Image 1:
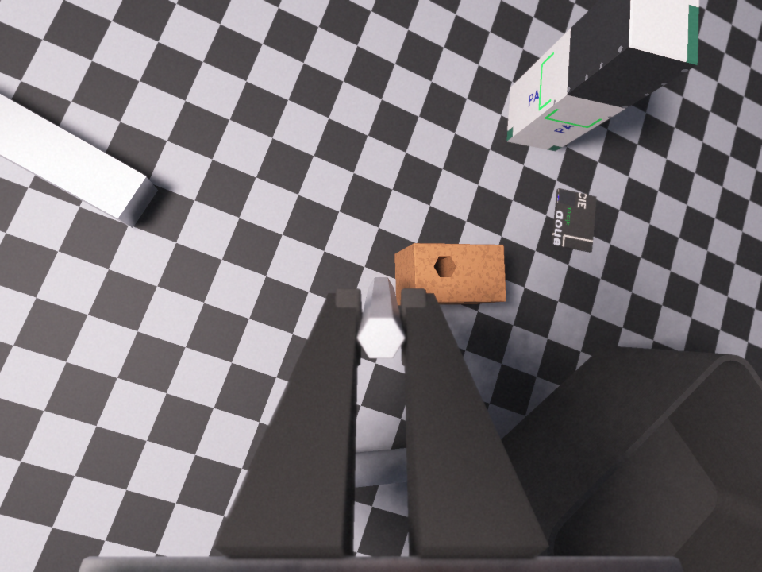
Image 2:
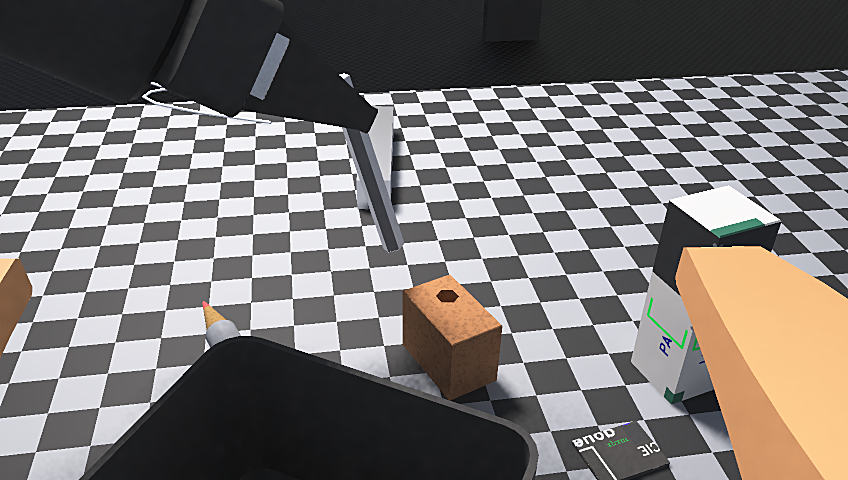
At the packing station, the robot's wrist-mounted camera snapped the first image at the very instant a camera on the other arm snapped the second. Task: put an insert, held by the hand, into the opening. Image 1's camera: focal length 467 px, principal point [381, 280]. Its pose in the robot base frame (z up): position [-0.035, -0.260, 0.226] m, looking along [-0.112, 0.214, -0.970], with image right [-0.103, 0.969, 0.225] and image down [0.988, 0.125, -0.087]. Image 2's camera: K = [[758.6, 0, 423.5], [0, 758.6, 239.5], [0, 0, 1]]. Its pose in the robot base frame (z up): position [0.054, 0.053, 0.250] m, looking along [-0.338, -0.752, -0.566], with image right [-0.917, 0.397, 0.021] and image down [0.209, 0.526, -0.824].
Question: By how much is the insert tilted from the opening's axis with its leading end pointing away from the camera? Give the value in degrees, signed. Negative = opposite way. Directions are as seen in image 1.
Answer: 16

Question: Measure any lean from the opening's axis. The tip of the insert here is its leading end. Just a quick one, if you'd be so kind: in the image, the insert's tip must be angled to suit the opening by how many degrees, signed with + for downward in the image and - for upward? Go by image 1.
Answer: +7°

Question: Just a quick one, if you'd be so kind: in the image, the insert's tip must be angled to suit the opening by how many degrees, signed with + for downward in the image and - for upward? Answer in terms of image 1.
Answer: +7°

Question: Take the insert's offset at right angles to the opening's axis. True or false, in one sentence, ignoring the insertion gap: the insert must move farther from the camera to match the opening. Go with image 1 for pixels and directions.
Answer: True, it must move farther from the camera.
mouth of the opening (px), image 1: [445, 266]
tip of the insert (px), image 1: [381, 288]
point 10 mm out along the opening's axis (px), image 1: [453, 263]
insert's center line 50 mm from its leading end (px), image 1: [381, 310]
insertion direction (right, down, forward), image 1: [-0.23, 0.09, 0.97]
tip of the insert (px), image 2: [394, 246]
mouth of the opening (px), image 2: [447, 296]
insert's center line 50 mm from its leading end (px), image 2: [362, 151]
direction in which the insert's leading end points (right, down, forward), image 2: [0.26, 0.84, 0.47]
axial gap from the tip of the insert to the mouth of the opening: 11.7 mm
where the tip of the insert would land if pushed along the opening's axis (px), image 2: [394, 266]
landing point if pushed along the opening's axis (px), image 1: [374, 290]

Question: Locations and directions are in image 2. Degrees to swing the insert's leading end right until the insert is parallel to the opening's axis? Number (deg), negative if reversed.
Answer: -17

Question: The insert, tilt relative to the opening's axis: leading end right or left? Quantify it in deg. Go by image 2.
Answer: right, 17 deg
